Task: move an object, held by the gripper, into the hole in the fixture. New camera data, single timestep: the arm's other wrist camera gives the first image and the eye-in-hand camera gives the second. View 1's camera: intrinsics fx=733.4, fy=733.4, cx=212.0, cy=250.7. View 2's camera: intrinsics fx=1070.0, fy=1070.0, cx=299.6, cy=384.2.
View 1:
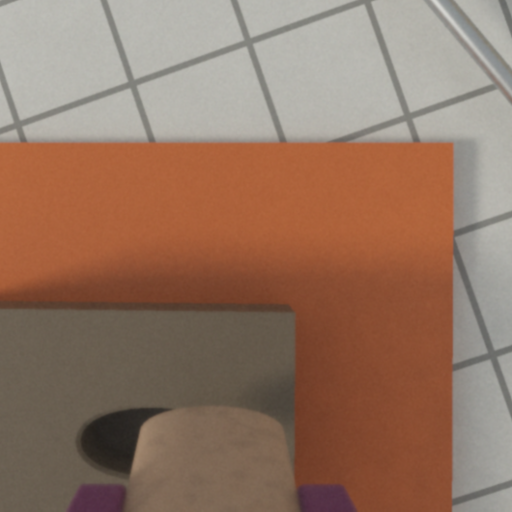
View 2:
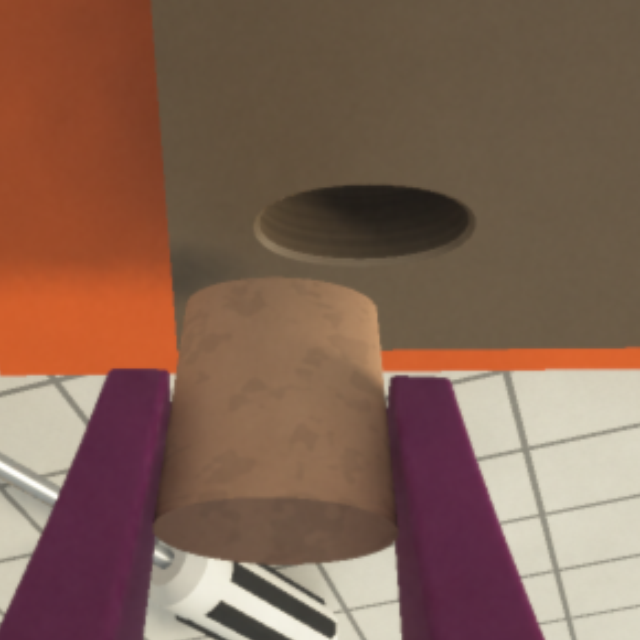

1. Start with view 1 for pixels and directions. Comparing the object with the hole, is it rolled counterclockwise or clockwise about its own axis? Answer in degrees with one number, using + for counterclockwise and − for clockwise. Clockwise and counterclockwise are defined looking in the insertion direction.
0
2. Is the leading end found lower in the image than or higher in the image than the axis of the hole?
Higher
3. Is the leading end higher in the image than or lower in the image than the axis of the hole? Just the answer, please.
Higher
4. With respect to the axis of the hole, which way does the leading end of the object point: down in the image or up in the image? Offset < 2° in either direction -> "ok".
Up
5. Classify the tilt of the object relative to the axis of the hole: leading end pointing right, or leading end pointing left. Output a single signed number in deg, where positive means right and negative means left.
-3
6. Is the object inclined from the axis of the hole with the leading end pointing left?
Yes
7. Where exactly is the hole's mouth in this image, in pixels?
[154, 443]
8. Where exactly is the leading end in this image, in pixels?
[212, 432]
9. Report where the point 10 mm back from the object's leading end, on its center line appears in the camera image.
[211, 465]
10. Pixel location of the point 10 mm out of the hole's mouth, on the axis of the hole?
[144, 460]
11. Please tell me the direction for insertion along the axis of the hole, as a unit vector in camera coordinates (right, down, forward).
[0.05, 0.01, 1.00]
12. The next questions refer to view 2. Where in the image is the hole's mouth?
[365, 226]
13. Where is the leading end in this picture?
[281, 308]
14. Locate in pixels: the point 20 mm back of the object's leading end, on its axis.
[278, 425]
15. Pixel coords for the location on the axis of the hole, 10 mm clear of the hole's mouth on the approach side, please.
[373, 289]
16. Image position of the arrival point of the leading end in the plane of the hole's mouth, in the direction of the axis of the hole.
[278, 253]
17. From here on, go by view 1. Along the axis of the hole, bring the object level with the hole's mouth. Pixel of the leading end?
[215, 419]
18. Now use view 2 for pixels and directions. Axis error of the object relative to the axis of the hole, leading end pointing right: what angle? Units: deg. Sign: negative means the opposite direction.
2
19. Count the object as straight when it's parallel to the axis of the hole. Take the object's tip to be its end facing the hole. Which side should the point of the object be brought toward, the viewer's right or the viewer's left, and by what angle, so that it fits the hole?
The viewer's left, 2°
